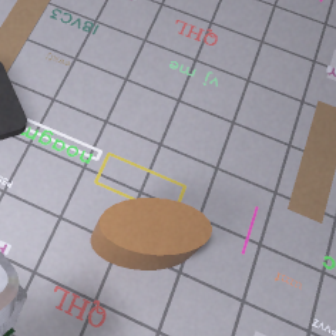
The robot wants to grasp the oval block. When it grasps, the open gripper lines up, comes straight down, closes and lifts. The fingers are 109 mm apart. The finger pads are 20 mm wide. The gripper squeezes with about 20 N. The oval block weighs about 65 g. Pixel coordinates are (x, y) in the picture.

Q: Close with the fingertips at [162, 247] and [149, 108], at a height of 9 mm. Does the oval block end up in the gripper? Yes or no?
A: No
